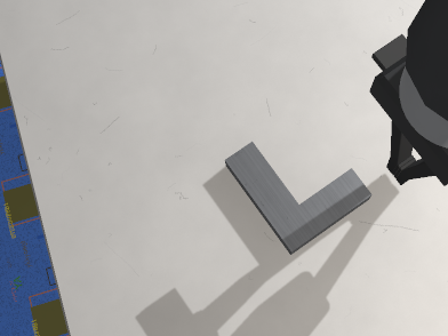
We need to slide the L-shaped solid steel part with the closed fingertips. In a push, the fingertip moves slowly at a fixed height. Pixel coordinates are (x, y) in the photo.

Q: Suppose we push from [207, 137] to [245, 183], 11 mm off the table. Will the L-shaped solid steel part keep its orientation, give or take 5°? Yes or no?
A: No
